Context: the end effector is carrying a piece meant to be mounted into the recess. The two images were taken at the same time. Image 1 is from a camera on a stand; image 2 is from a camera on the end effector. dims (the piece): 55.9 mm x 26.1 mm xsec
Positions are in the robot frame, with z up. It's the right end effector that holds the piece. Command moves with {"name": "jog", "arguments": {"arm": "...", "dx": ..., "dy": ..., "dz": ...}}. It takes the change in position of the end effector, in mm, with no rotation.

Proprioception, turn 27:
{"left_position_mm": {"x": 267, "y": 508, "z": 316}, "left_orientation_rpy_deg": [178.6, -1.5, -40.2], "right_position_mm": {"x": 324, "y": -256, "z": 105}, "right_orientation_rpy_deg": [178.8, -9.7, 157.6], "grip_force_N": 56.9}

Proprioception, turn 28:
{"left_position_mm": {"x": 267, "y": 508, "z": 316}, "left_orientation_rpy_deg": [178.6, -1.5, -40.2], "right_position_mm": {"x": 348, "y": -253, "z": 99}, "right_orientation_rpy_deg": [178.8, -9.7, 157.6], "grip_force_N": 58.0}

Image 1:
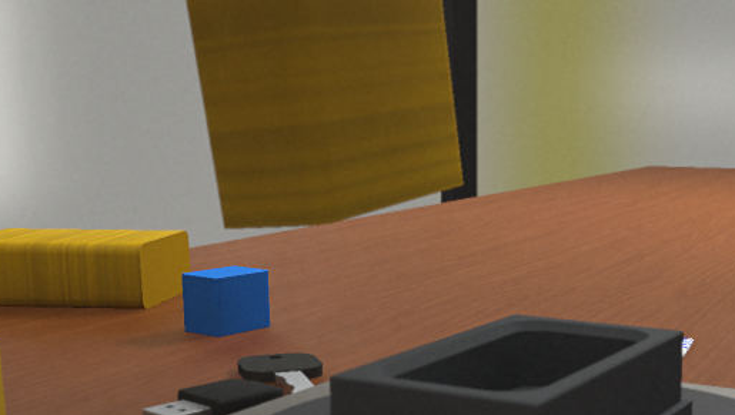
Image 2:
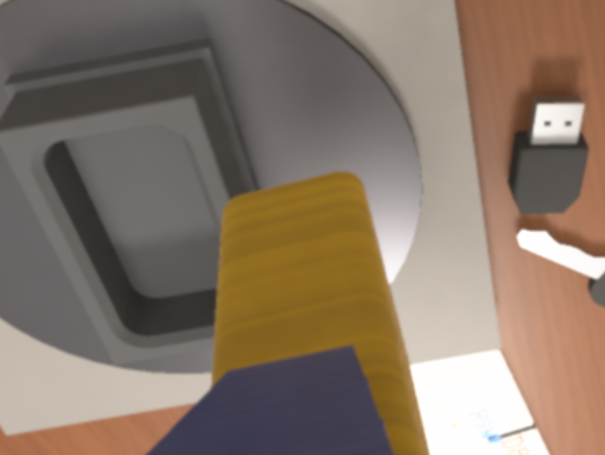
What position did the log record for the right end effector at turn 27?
{"x": 324, "y": -256, "z": 105}
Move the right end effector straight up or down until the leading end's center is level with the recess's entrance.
{"name": "jog", "arguments": {"arm": "right", "dx": 0, "dy": 0, "dz": -27}}
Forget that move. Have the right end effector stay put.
{"name": "jog", "arguments": {"arm": "right", "dx": 0, "dy": 0, "dz": 0}}
